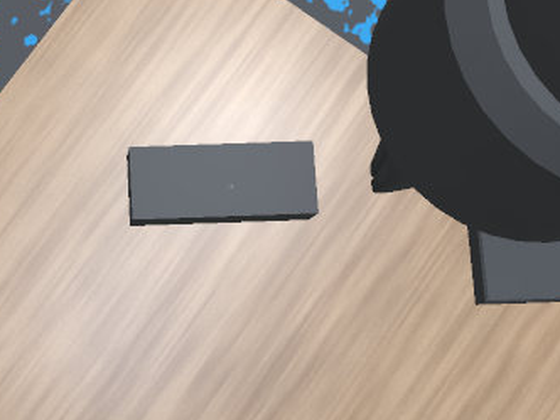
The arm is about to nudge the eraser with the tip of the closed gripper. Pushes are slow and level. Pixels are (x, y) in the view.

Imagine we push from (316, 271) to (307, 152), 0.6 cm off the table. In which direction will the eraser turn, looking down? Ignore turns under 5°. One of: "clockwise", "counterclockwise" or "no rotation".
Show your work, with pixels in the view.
In the view, it goes mostly up.
The center of mass is at (220, 183).
The push's line passes right of the center of mass.
Pushing up, right of the center of mass, turns it counterclockwise.
Answer: counterclockwise
